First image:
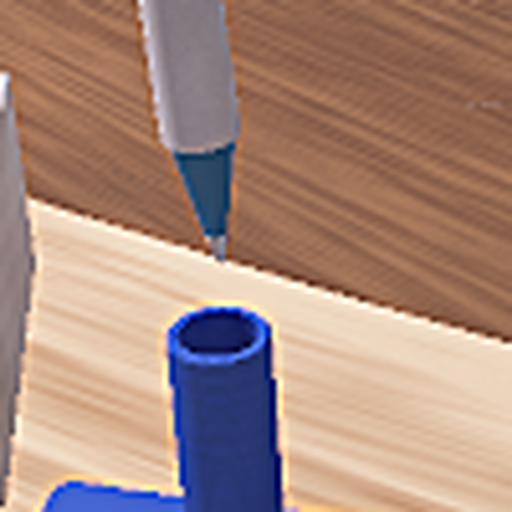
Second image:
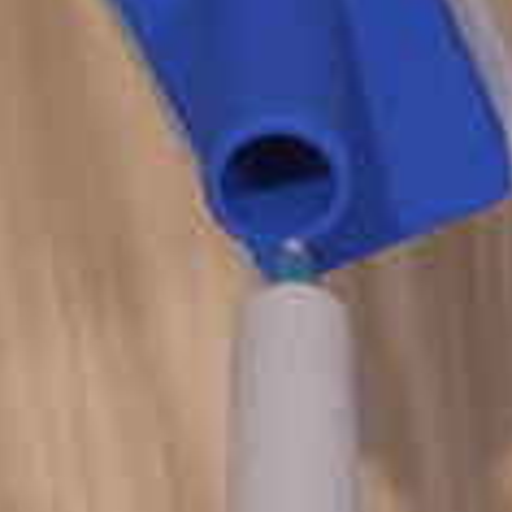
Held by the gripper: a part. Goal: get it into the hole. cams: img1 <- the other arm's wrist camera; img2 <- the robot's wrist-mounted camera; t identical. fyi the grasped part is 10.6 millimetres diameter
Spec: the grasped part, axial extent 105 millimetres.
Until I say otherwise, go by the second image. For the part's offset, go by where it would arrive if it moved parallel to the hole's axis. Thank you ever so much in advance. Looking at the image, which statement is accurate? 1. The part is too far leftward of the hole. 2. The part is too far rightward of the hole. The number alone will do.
2
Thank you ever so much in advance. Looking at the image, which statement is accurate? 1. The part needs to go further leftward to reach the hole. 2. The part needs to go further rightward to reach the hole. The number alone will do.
1
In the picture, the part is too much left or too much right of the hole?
Too much right
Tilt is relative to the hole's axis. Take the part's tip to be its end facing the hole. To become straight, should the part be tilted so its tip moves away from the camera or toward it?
It should be tilted so its tip moves toward the camera.
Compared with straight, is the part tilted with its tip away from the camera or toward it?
It's tilted with its tip away from the camera.
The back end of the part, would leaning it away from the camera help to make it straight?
Yes
